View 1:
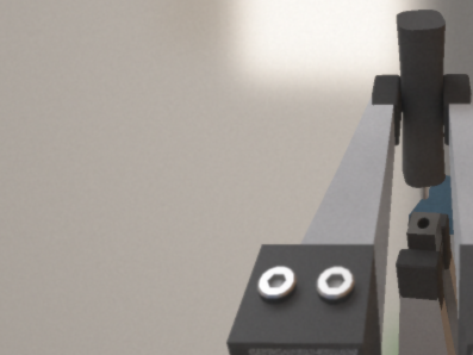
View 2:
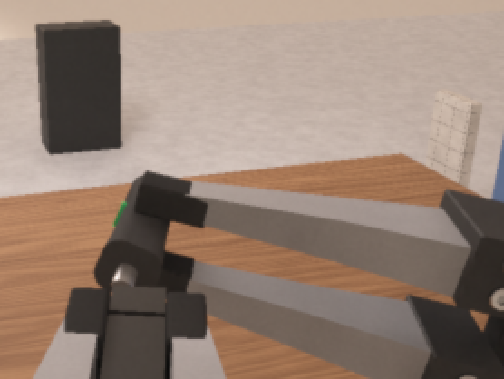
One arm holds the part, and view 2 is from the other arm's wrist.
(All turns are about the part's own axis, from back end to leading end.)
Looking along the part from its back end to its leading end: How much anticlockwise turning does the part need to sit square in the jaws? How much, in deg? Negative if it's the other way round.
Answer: -11
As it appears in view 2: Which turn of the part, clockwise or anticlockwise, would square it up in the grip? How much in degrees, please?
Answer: anticlockwise, 11°
